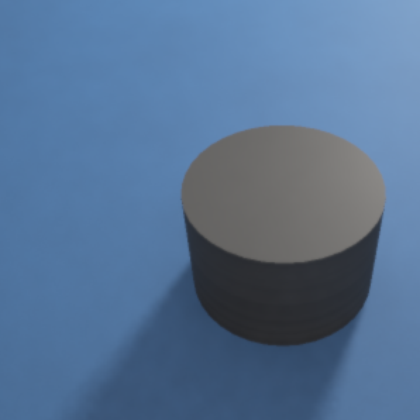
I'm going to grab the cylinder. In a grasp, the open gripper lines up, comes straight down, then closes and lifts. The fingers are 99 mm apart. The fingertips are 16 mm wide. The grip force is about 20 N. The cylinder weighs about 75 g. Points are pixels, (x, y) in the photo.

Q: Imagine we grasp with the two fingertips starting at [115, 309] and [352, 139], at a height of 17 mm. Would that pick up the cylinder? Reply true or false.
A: true
